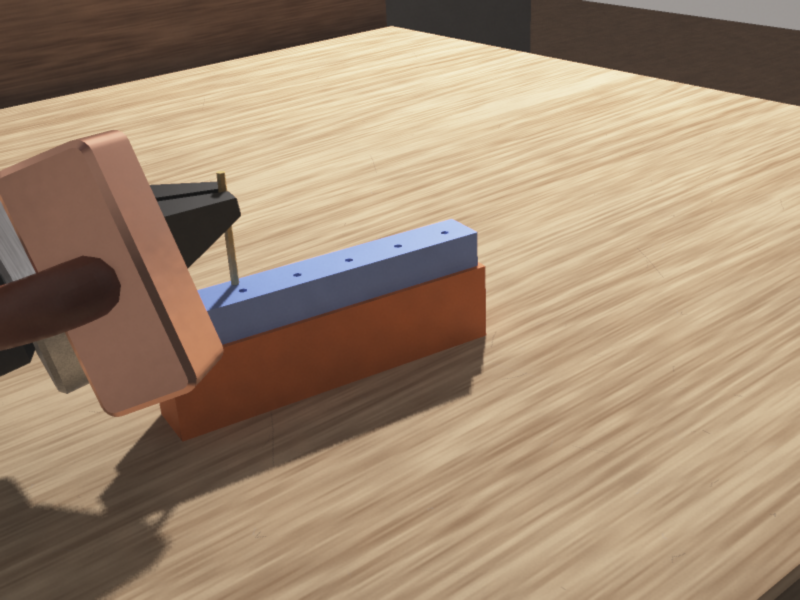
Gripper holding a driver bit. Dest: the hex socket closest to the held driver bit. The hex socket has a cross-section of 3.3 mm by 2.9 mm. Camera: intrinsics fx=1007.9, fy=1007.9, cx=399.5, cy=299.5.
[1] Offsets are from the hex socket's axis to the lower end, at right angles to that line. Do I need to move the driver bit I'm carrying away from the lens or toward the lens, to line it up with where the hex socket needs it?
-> I need to move it toward the lens.

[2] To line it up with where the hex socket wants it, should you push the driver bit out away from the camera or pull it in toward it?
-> Pull in

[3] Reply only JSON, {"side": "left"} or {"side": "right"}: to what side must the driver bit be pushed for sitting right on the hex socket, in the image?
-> {"side": "right"}

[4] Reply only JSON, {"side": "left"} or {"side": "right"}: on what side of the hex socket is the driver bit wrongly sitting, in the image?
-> {"side": "left"}
